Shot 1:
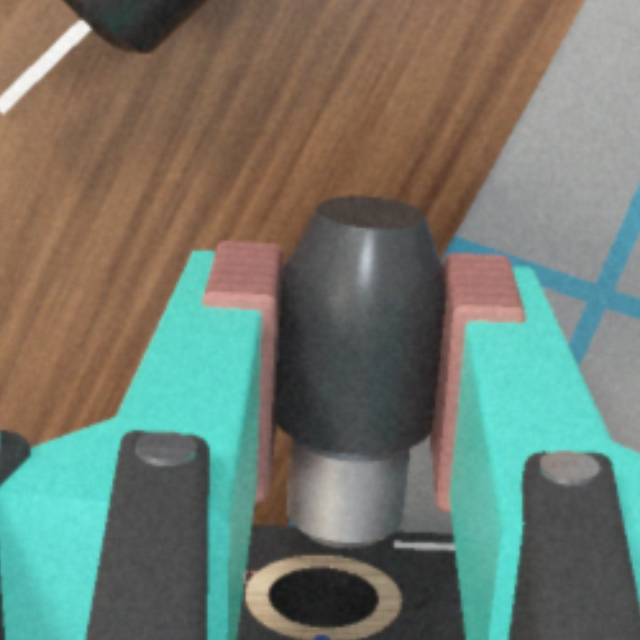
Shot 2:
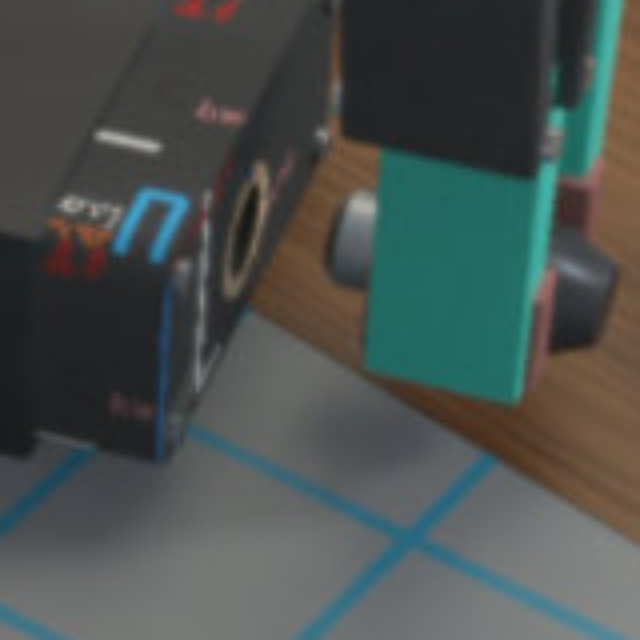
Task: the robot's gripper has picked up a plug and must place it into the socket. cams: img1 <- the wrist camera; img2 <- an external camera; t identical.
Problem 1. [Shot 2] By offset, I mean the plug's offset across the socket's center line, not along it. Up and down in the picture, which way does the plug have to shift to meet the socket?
Down

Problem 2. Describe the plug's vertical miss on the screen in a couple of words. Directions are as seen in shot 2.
Too far up

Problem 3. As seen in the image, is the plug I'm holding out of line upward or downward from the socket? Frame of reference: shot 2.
upward

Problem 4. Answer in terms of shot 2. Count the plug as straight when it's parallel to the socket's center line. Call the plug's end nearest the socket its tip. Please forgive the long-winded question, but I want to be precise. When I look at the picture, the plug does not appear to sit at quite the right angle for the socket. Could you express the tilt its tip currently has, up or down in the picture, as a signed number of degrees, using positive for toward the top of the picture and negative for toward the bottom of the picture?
+2°

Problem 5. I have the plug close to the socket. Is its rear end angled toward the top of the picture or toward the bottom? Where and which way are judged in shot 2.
Bottom

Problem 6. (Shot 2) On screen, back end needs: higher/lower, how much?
Higher, 2°

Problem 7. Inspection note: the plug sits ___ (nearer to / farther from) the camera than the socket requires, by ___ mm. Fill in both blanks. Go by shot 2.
Nearer to, 4.2 mm

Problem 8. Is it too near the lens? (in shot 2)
Yes
